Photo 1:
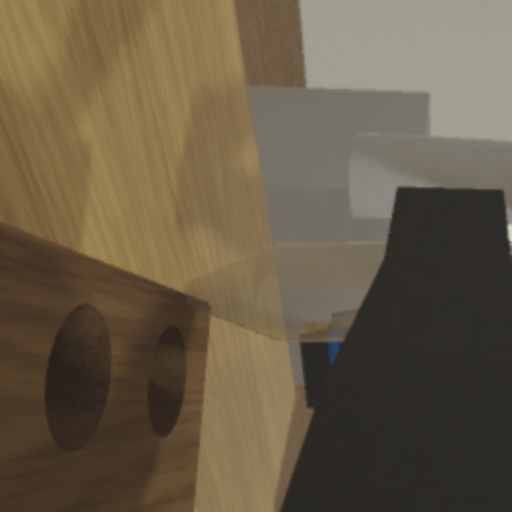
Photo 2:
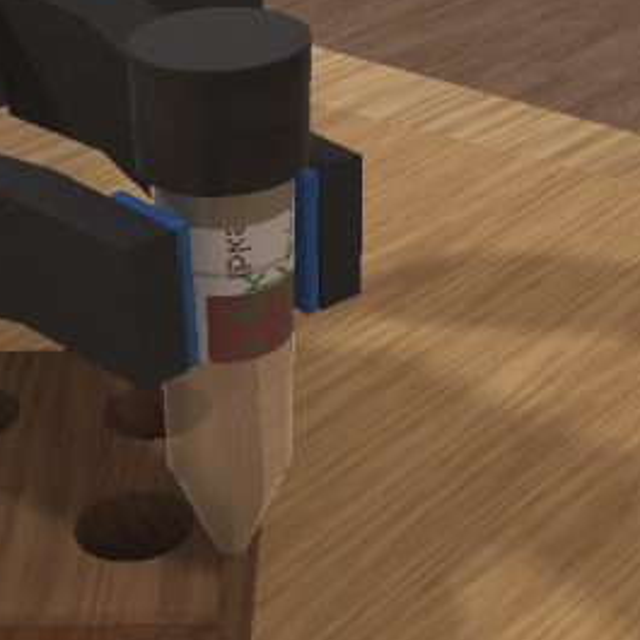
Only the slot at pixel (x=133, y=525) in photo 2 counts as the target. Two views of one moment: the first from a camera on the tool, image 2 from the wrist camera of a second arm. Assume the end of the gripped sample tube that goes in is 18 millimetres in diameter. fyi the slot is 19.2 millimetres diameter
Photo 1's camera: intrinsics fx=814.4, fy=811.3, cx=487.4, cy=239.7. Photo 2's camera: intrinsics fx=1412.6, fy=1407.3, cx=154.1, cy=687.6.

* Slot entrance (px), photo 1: (168,380)
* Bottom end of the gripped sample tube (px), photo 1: (188,293)
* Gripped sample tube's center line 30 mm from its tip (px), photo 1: (354,291)
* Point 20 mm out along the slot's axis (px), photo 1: (286,383)
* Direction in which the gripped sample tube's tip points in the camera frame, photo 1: [-1.00, 0.01, -0.06]
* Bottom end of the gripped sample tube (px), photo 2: (231,545)
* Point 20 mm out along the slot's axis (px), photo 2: (119,416)
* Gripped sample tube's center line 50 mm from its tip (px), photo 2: (224,237)
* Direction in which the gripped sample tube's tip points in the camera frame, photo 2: [0.06, 0.73, 0.68]
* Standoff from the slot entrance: 0.2 mm
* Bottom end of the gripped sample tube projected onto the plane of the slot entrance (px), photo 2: (231,546)
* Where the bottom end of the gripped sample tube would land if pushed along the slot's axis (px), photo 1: (187,293)
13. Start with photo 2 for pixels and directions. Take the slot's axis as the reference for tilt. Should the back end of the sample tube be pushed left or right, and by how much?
Left, 2°
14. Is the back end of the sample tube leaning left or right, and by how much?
Right, 2°
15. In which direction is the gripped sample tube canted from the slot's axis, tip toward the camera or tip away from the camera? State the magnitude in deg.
Away, 1°
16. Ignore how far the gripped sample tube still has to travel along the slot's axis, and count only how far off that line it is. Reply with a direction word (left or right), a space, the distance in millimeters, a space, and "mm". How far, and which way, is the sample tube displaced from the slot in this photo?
right 14.9 mm
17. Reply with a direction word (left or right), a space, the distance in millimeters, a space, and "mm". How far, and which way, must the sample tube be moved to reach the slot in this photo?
left 14.9 mm
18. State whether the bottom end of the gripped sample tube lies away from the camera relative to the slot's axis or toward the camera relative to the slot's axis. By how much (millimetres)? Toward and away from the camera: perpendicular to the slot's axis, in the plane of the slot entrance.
Toward, 8.3 mm
